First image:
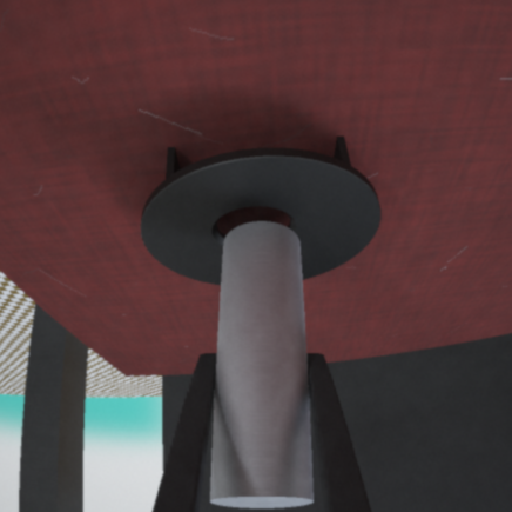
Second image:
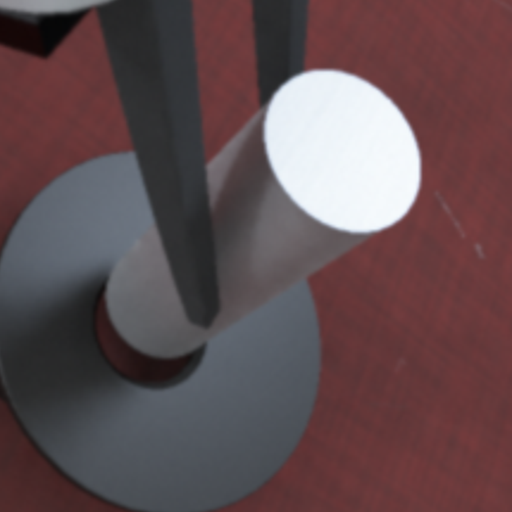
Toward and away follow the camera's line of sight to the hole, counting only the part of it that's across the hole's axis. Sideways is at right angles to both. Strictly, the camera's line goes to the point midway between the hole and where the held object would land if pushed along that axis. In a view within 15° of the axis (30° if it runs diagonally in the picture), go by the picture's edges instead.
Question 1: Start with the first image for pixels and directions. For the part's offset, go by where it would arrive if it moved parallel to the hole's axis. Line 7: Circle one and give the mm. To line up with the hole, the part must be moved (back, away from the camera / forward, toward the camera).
Back, away from the camera, 3.8 mm
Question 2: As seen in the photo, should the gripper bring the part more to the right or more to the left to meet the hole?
It should bring it more to the left.
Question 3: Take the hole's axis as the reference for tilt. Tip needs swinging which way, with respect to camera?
Toward the camera.
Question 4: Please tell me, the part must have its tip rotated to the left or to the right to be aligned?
To the left.
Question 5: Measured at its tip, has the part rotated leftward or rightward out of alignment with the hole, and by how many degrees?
Rightward, 3.8°
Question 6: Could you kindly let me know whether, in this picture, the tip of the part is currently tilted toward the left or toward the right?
The tip is tilted toward the right.
